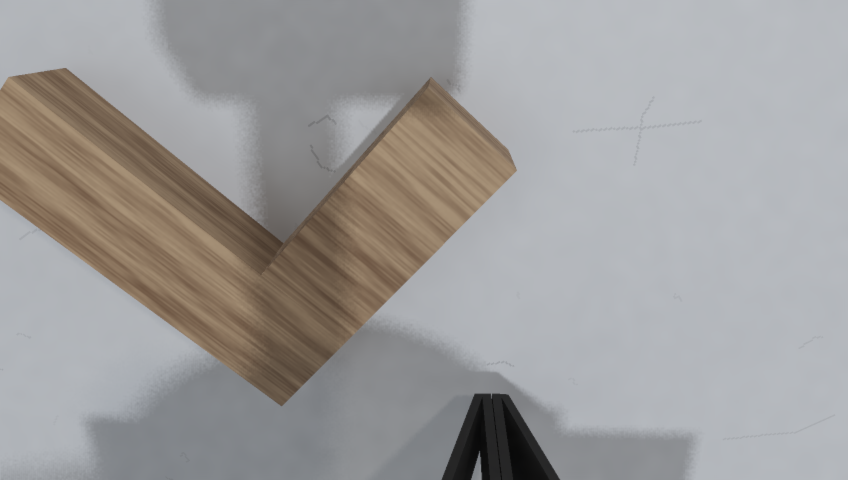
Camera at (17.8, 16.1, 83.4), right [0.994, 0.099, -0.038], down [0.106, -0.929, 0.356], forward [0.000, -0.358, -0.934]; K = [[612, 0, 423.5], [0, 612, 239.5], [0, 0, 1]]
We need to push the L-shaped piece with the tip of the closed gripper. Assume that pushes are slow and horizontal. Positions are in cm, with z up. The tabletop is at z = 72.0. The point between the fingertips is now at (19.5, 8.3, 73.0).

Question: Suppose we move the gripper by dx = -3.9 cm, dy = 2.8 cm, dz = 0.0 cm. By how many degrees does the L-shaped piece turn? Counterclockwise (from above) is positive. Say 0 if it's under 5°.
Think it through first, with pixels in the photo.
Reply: The push goes from (490, 421) to (305, 278).
In the photo, it goes mostly left.
The center of mass is at (256, 229). Projected to the push's height, it's at (253, 233).
The push's line passes through the center of mass.
Pushing left, through the center of mass, slides it with almost no turn.
Answer: 0

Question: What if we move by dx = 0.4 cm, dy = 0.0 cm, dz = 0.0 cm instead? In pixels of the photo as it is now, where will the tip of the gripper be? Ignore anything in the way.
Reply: (508, 422)

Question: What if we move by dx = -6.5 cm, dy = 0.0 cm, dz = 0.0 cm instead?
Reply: (173, 387)
